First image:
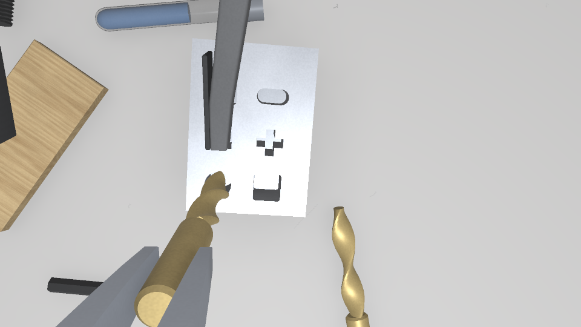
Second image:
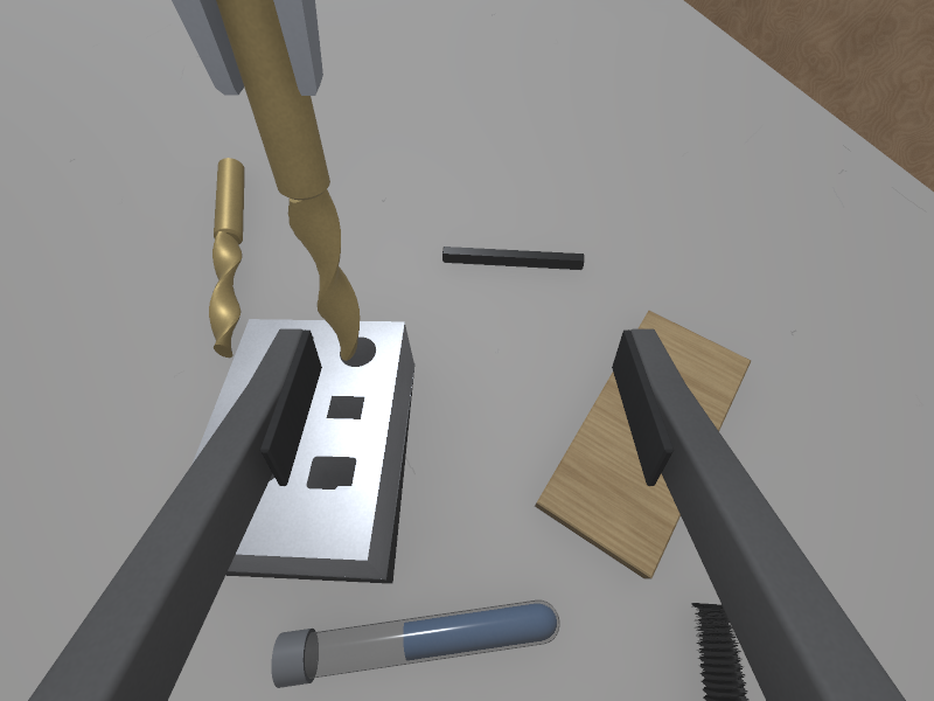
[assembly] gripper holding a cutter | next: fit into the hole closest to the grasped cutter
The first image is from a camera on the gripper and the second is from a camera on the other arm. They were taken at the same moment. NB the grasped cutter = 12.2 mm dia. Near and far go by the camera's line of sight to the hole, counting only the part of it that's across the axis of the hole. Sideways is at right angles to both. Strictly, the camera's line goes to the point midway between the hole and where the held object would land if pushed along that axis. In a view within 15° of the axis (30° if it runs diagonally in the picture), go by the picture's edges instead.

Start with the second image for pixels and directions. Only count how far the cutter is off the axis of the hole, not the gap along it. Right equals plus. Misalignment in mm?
-2.1 mm
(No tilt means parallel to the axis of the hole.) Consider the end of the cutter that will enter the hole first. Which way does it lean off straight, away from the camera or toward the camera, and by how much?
Toward the camera, 3°
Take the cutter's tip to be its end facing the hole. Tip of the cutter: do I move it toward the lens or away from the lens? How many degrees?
Away from the lens, 3°
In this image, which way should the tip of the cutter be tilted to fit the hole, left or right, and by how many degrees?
Right, 4 degrees
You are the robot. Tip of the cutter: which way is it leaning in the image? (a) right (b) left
b
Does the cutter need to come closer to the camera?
No.
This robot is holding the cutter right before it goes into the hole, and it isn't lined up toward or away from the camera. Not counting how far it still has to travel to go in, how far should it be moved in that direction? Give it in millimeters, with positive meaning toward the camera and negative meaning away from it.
-1.1 mm
